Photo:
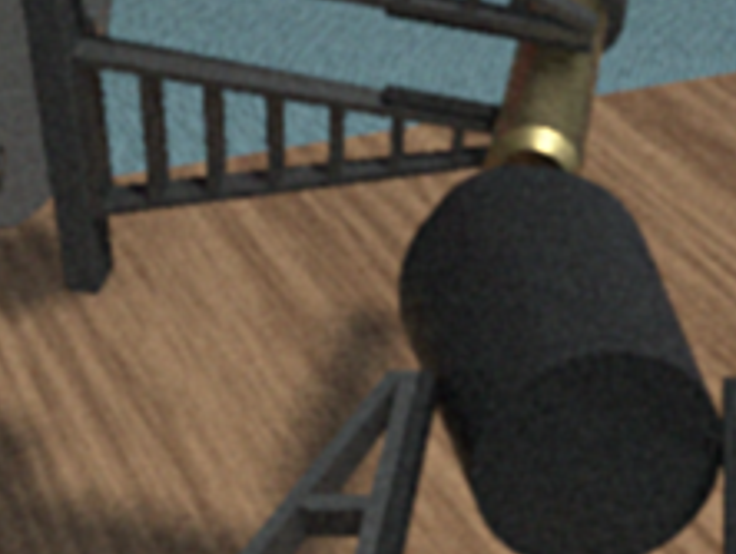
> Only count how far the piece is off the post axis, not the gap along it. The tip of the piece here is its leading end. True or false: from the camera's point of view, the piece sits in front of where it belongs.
False

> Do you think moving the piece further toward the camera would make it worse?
No

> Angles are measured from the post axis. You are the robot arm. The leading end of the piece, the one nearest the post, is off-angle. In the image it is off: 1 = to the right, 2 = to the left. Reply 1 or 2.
2

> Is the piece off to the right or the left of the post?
It's off to the left.

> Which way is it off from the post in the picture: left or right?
Left

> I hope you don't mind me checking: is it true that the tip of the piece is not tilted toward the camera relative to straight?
Yes
